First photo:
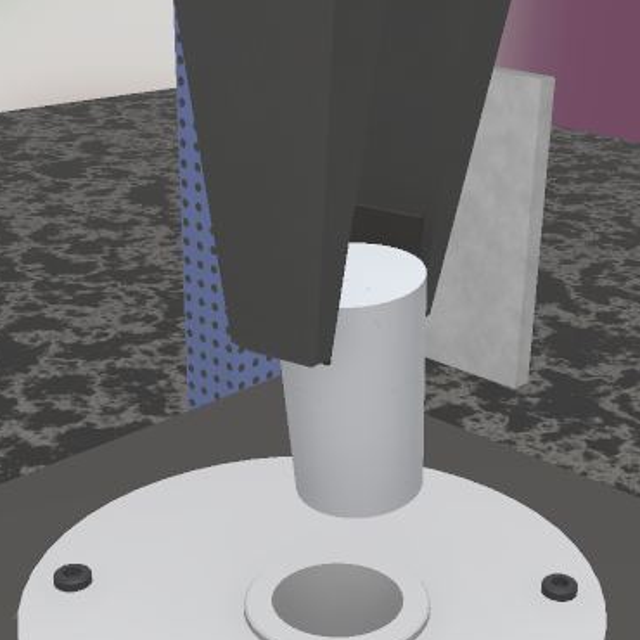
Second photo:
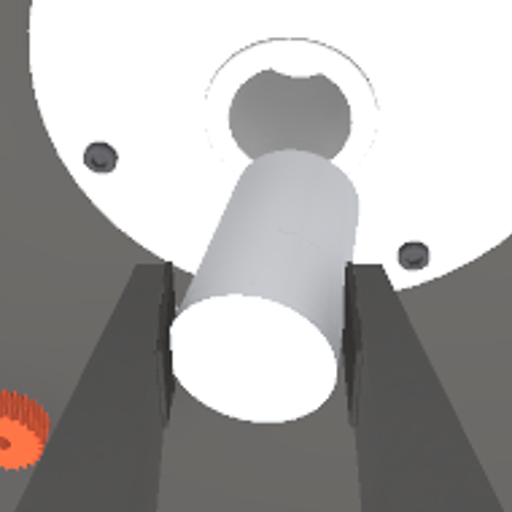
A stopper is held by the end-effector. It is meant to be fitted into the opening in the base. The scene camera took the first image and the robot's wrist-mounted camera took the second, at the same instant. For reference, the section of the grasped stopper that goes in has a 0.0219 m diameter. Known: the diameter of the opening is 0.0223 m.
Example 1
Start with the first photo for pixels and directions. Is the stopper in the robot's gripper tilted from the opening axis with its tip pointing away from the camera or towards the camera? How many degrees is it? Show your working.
If it were straight, the stopper would be seen about 62° from end-on
It's seen about 56° from end-on
Its rear end leans 62 - 56 = 6° towards the camera, so its tip points away from the camera
So: away, 6°
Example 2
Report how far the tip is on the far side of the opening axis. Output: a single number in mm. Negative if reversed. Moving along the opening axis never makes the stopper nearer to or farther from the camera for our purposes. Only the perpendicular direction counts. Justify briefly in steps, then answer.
The first photo: tip at (359, 481), opening at (337, 598)
The second photo: tip at (296, 204), opening at (289, 121)
Let g be the gap along the axis, d the offset away from the first photo's camera, and s the offset to the right in the first photo
s ≈ 3.1 mm
In the first photo it looks 18.9 mm out along the axis: 0.83 g + 0.56 d = 18.9
In the second photo it looks 13.2 mm out along the axis: 0.52 g - 0.5 d + 0.7 s = 13.2
Solving: g = 22.1 mm, d = 1.0 mm
So: 1.0
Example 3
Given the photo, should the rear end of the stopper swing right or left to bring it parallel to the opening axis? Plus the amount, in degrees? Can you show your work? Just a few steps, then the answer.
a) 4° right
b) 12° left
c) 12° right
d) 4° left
Tip at (359, 481)
30 mm back along its center line: (350, 315)
If it were straight, that would be at (364, 307)
The difference has a component of 13.6 px left
At about 6.61 px/mm, that's 13.6 / 6.61 = 2.1 mm
Its rear end leans asin(2.1 / 30) = 4° that way, so its tip points right
So: a
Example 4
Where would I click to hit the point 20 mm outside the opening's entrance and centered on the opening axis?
(340, 495)
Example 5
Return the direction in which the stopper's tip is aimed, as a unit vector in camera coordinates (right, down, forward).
[0.01, 0.87, 0.50]
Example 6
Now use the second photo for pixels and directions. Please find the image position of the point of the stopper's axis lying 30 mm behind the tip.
(260, 327)
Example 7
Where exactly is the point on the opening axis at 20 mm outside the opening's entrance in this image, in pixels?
(283, 184)
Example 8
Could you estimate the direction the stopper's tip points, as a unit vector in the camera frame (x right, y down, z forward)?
[0.20, -0.60, 0.78]
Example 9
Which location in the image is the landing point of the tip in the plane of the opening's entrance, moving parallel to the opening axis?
(302, 132)
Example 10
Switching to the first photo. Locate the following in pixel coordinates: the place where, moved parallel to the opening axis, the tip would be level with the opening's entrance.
(356, 595)
